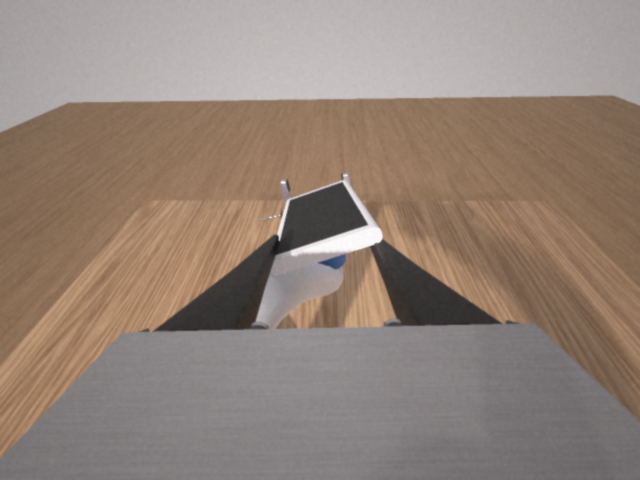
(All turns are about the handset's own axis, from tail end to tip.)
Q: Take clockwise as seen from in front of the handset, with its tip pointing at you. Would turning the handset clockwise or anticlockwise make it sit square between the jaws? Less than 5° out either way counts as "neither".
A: Anticlockwise

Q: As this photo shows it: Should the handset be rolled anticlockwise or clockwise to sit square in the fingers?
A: Clockwise

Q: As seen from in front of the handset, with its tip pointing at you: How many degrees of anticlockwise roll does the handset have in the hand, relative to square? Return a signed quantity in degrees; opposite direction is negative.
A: -17

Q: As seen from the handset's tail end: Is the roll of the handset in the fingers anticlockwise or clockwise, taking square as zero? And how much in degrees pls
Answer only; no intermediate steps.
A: Anticlockwise, 17°
